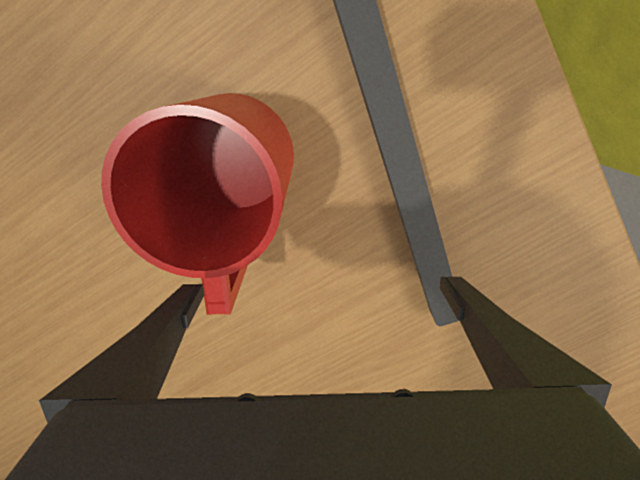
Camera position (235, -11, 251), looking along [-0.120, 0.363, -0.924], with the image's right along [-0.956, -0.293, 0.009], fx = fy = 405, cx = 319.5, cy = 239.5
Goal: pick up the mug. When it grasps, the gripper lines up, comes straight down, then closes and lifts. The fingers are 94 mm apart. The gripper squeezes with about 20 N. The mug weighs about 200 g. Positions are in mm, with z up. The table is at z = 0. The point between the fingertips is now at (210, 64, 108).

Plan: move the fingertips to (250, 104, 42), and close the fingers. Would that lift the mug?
Yes

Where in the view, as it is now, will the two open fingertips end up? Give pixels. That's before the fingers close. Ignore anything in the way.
(150, 273) and (314, 268)

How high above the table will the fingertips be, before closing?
42 mm
